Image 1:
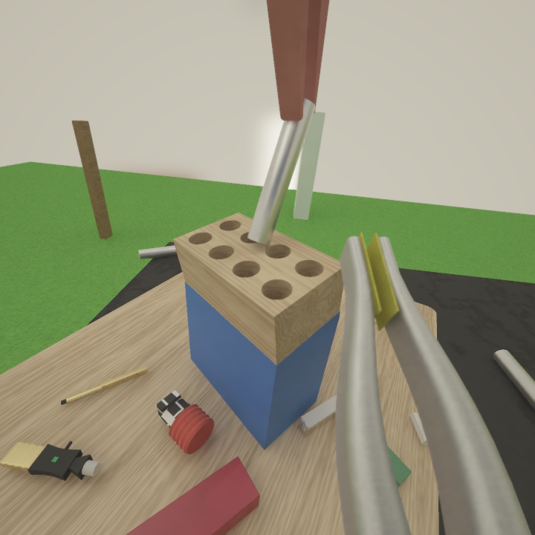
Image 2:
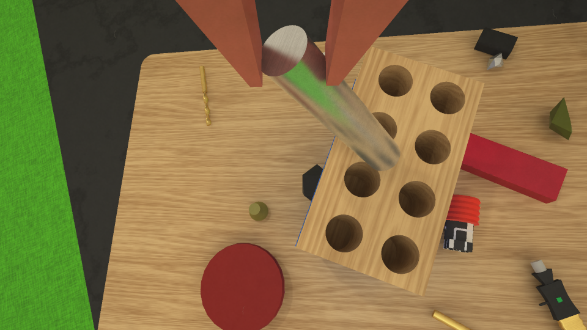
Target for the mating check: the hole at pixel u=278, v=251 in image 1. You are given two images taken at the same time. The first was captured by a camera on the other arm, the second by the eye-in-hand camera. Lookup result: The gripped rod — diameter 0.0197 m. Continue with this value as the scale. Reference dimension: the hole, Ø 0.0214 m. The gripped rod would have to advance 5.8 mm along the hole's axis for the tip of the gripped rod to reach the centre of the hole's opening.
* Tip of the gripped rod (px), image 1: (258, 240)
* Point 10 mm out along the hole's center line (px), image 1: (277, 240)
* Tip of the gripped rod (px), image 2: (383, 154)
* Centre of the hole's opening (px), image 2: (379, 128)
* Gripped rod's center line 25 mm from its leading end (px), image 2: (368, 139)
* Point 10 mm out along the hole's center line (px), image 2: (383, 123)
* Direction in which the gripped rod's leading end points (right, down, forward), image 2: [0.52, 0.31, 0.79]
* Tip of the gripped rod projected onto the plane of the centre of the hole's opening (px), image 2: (380, 157)
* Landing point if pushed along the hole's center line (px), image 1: (259, 246)
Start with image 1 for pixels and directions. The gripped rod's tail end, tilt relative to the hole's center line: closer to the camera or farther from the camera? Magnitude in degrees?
24° farther
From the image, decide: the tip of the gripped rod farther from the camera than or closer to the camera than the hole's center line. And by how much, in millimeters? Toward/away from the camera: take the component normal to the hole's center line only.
8.6 mm farther
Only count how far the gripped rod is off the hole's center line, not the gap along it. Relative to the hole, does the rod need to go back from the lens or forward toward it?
Forward toward the lens, 8.6 mm.
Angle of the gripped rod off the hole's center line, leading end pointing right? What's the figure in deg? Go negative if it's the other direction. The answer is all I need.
-21
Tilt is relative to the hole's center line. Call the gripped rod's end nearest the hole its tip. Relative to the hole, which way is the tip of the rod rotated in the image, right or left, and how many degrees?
Left, 21 degrees
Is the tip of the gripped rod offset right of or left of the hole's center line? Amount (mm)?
15.5 mm left
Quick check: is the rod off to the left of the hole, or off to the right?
It's off to the left.
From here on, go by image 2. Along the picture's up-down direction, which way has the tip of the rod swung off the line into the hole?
Downward
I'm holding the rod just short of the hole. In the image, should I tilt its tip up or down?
Up
